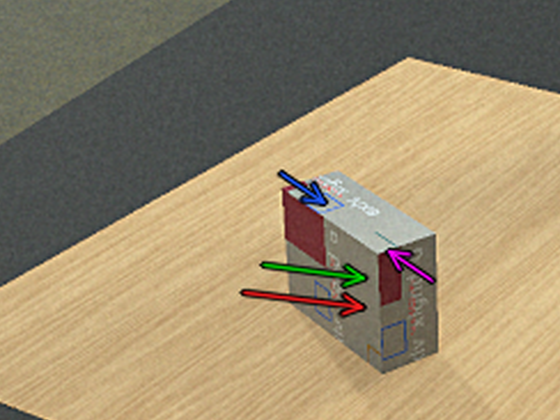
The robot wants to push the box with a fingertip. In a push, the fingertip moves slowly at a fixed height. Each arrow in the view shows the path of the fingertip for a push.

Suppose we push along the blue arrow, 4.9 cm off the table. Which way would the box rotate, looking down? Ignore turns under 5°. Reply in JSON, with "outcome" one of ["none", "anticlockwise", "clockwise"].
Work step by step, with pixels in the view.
The push goes from (281, 173) to (323, 202).
In the view, it goes mostly right.
The center of mass is at (359, 269). Projected to the push's height, it's at (357, 226).
The push's line passes through the center of mass.
Pushing right, through the center of mass, slides it with almost no turn.
Answer: {"outcome": "none"}
